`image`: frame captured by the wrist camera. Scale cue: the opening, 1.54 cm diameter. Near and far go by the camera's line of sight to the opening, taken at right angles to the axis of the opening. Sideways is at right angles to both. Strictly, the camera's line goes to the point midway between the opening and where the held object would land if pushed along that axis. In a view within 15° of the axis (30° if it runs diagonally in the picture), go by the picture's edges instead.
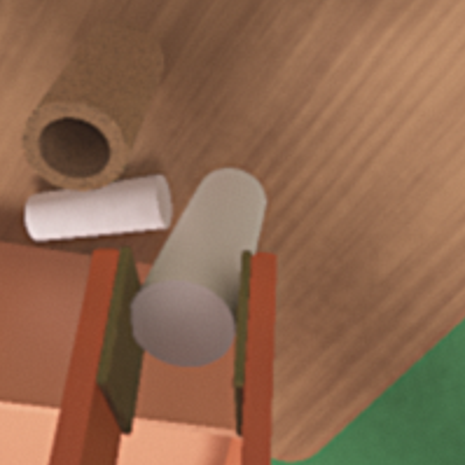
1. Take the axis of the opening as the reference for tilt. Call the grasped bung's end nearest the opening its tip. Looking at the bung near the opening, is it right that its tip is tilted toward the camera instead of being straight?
No
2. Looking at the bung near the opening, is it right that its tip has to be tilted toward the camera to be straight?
Yes
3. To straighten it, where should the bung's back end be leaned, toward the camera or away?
It should be leaned away from the camera.
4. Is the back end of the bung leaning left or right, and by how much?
Left, 8.0°
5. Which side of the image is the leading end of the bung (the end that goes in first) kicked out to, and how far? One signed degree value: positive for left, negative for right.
-8.0°
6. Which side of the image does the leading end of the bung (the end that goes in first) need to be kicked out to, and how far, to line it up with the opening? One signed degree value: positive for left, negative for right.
8.0°
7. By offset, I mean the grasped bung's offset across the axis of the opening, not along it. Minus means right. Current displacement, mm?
-33.4 mm
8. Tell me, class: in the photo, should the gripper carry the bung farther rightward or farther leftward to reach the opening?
It should carry it farther leftward.
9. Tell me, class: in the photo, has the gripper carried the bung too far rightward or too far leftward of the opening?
It has carried it too far rightward.
